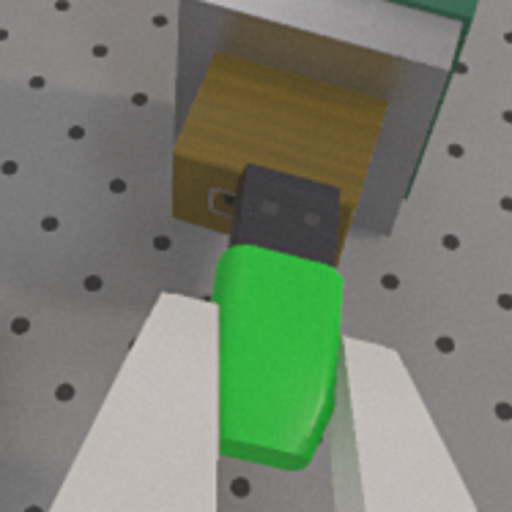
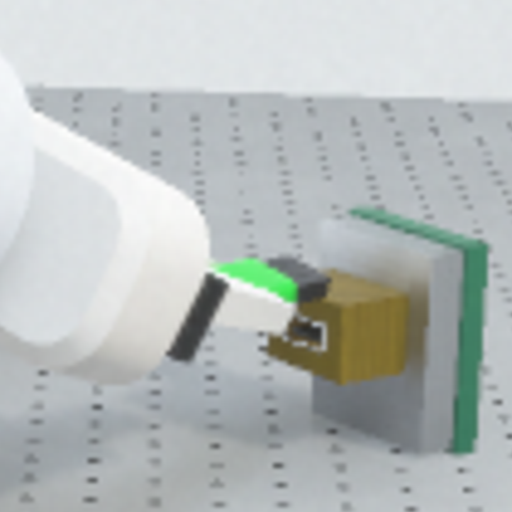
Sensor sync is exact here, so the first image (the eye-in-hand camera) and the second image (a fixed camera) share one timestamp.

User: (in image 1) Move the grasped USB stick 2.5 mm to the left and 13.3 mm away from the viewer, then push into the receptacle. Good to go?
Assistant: No. Swing the grasped USB stick's rear end 11.1° to the left, pivoting on its leading end. Turn it 13.2° anticlockwise, as seen from its rear end. Then make that move, and slide it straight in.
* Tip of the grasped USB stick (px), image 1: x=288, y=183
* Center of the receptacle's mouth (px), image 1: x=257, y=213
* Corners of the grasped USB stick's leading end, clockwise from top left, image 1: x=247, y=161, x=341, y=186, x=328, y=204, x=236, y=180
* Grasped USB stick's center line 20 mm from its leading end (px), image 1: x=273, y=330
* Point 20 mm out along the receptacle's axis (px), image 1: x=209, y=343
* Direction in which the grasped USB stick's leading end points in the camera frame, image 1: [0.13, -0.81, 0.57]
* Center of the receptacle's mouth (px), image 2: x=303, y=331
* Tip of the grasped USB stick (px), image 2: x=308, y=275
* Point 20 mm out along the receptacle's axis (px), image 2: x=226, y=344
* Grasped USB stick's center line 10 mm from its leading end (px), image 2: x=276, y=283
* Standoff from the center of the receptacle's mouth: 2.4 mm
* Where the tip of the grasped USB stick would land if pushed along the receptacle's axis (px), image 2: x=317, y=274
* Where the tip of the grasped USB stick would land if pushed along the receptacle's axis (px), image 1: x=294, y=168
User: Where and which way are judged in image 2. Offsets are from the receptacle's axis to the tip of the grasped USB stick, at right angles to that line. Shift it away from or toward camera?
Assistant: Away
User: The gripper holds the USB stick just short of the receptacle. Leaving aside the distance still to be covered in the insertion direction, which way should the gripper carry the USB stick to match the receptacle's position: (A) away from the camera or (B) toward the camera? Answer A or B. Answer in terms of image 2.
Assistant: A
